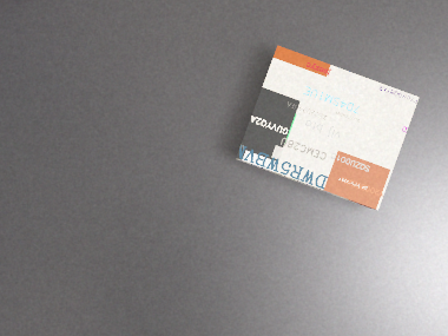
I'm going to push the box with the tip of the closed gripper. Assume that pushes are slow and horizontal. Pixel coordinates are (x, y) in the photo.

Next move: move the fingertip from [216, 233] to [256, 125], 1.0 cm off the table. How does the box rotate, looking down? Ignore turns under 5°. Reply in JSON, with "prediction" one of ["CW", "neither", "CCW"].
{"prediction": "CW"}
